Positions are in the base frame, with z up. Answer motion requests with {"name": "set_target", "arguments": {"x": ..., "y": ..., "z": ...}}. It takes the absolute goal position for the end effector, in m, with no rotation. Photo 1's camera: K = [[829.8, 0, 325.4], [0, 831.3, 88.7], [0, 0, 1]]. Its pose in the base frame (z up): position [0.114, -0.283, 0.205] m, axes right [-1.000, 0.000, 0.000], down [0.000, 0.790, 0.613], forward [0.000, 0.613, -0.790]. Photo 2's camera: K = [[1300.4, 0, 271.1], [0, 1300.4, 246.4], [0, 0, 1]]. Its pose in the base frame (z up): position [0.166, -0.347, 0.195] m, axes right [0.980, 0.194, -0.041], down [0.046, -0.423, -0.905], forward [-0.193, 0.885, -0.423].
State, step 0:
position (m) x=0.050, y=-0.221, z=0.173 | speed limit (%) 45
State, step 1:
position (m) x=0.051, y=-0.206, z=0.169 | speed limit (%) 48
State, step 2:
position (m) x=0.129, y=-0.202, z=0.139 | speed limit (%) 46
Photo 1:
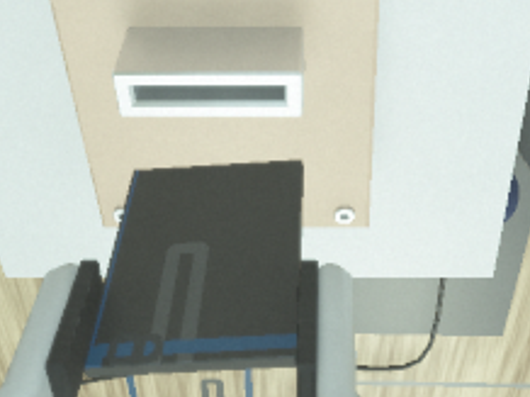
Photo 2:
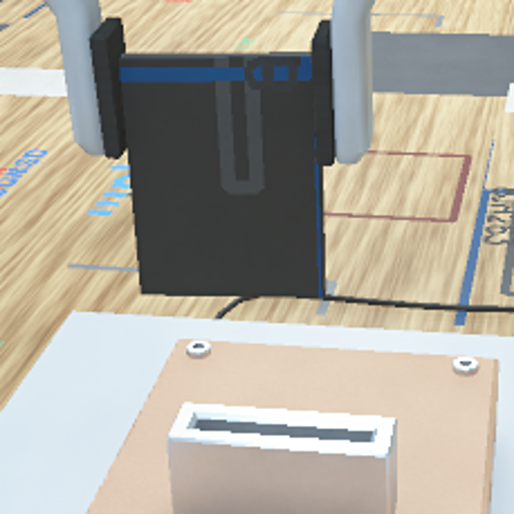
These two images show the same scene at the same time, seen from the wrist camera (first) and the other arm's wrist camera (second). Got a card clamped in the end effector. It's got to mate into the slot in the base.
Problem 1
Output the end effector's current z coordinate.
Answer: 0.139
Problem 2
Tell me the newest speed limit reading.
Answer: 46%
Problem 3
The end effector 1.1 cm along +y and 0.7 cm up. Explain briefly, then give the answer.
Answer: Now at x=0.129, y=-0.202, z=0.139
Move by x=0.000, y=0.011, z=0.007
x: 0.129 + 0.000 = 0.129
y: -0.202 + 0.011 = -0.191
z: 0.139 + 0.007 = 0.146
Answer: {"name": "set_target", "arguments": {"x": 0.129, "y": -0.191, "z": 0.146}}
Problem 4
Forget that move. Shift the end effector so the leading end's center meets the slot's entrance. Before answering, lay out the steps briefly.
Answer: Now at x=0.129, y=-0.202, z=0.139
Move by x=0.005, y=0.005, z=-0.023
x: 0.129 + 0.005 = 0.134
y: -0.202 + 0.005 = -0.197
z: 0.139 - 0.023 = 0.116
Answer: {"name": "set_target", "arguments": {"x": 0.134, "y": -0.197, "z": 0.116}}
